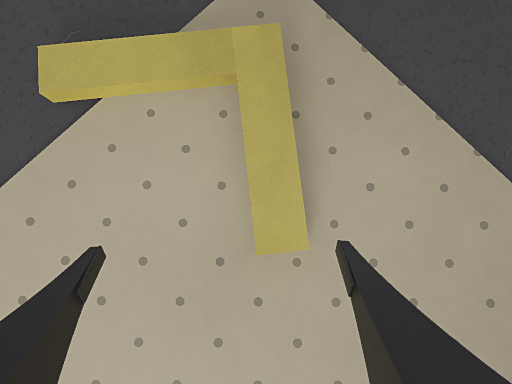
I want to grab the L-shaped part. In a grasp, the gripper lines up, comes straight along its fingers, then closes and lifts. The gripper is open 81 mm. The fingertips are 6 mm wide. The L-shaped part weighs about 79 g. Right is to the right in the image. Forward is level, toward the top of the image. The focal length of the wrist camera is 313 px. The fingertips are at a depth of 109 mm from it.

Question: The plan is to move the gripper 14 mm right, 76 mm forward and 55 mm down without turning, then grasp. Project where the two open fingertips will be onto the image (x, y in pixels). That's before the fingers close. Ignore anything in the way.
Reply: (183, 105) and (330, 102)

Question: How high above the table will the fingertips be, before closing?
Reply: 14 mm

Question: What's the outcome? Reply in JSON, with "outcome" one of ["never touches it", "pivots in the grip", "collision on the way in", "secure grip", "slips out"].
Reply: {"outcome": "secure grip"}

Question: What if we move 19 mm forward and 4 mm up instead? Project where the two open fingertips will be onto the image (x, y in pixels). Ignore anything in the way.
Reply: (101, 195) and (337, 190)
